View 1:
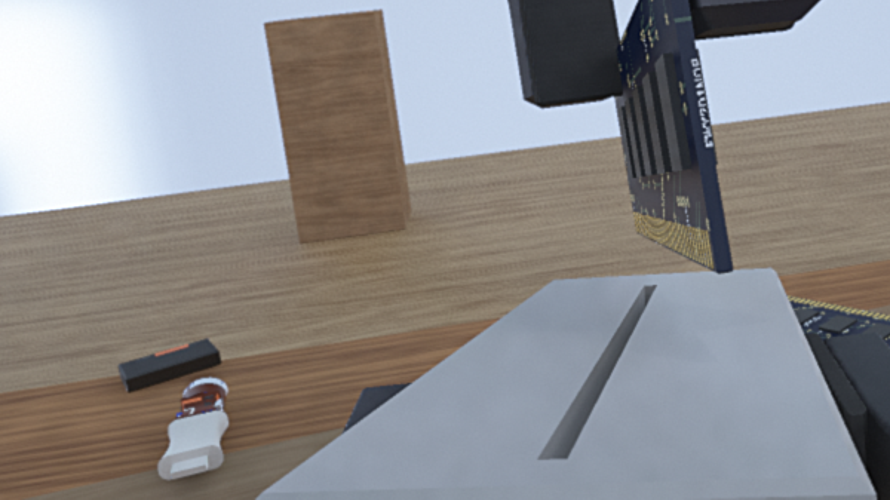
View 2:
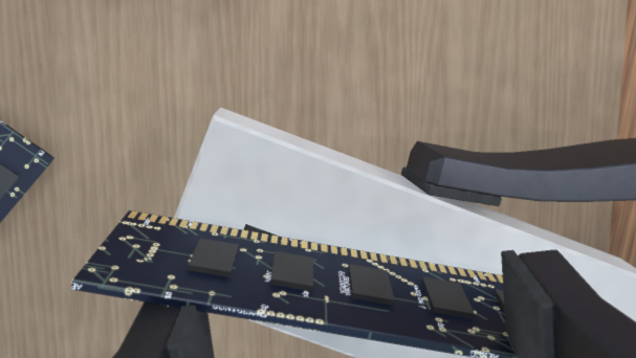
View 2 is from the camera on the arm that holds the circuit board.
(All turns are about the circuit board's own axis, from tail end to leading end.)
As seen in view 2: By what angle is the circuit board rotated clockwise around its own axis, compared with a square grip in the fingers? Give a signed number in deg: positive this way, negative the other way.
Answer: 17
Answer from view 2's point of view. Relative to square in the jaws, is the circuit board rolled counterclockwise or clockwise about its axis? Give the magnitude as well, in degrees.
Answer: 17° clockwise
